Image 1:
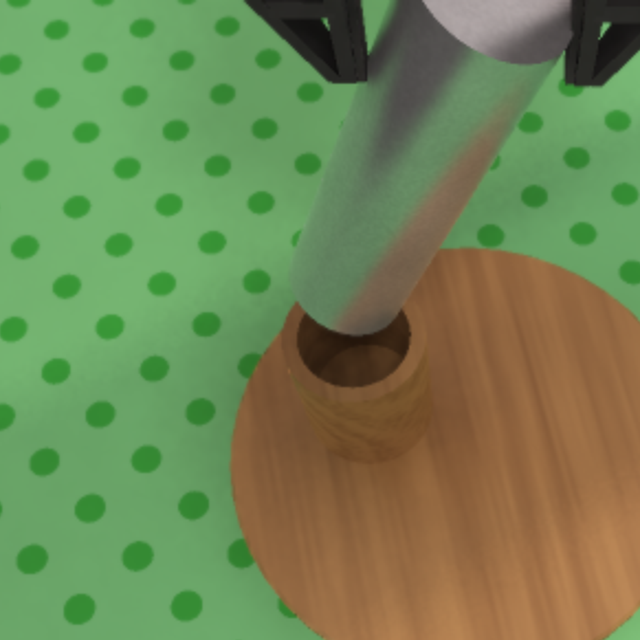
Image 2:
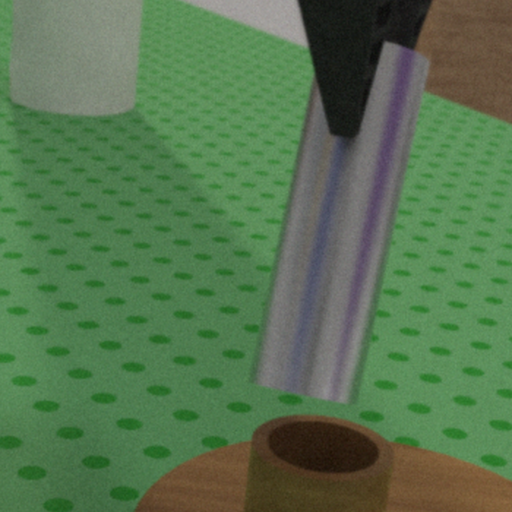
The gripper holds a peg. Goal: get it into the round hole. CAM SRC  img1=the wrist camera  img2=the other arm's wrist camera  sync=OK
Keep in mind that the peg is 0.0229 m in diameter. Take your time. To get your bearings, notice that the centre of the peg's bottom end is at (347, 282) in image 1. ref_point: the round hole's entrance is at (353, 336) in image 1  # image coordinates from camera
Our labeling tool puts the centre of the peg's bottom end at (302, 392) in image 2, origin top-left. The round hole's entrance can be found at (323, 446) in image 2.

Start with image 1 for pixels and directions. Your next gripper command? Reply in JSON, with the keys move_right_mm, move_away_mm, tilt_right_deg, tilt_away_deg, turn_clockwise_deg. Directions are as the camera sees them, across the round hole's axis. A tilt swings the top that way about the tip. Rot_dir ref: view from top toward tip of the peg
{"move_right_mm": -1.2, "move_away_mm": -5.5, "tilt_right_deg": -22, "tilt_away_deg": 6, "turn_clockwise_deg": 0}
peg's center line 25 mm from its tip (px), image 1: (385, 206)
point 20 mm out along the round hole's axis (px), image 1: (340, 280)
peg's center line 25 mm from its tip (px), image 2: (328, 273)
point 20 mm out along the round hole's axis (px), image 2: (335, 357)
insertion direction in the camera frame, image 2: [-0.11, 0.93, 0.36]
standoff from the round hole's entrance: 10.9 mm
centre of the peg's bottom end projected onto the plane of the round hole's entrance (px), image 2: (296, 440)
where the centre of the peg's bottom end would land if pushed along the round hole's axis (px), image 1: (354, 312)
